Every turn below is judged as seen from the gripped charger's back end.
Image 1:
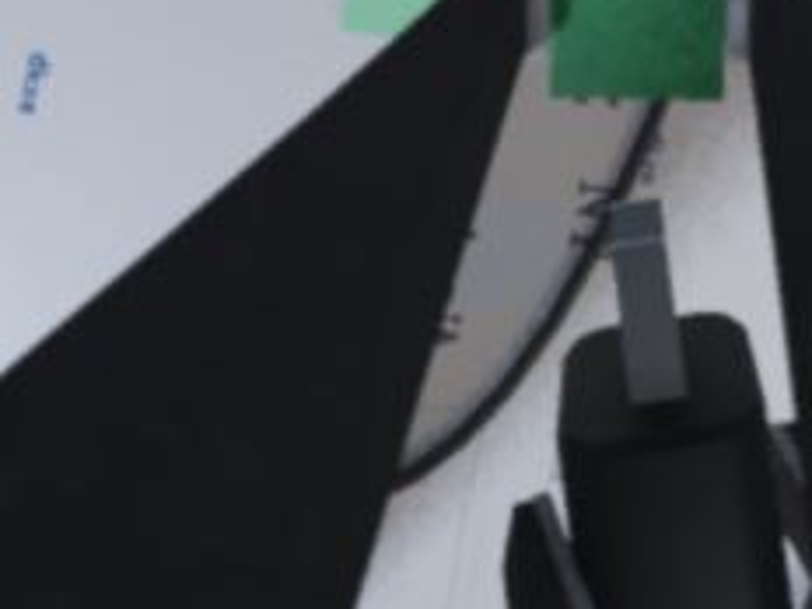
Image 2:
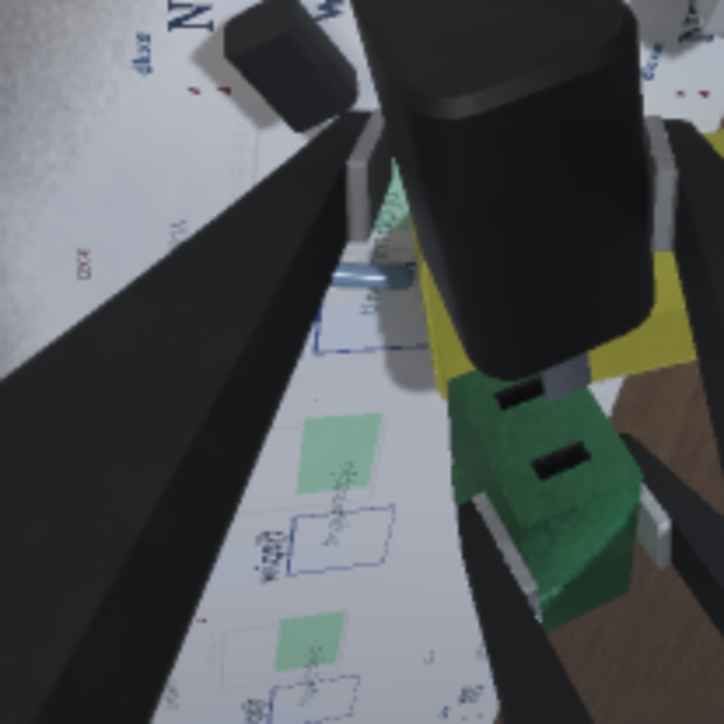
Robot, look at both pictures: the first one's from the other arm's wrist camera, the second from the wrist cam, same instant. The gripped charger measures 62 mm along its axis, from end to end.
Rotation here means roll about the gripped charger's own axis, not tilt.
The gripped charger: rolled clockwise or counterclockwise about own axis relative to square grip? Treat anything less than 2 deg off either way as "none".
counterclockwise
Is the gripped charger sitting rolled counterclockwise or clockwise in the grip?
counterclockwise
